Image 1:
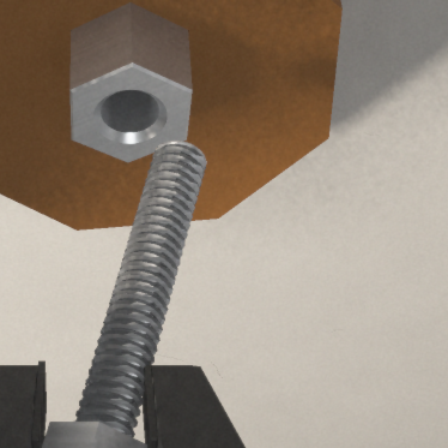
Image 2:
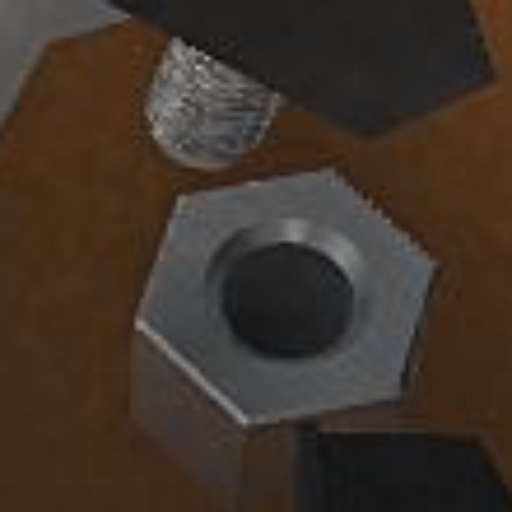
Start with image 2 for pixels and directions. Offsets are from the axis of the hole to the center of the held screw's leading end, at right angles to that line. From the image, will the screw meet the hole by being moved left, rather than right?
No
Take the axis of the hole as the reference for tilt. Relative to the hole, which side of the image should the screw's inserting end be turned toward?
Right
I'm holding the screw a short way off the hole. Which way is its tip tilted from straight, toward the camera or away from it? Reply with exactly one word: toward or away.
away
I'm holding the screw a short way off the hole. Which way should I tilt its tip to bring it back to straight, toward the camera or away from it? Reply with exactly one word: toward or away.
toward
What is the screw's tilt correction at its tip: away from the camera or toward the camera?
The tip needs 13° toward the camera.
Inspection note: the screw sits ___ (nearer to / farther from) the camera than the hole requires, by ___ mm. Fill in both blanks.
Farther from, 5.0 mm
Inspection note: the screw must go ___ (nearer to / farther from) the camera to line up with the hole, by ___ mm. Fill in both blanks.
Nearer to, 5.0 mm
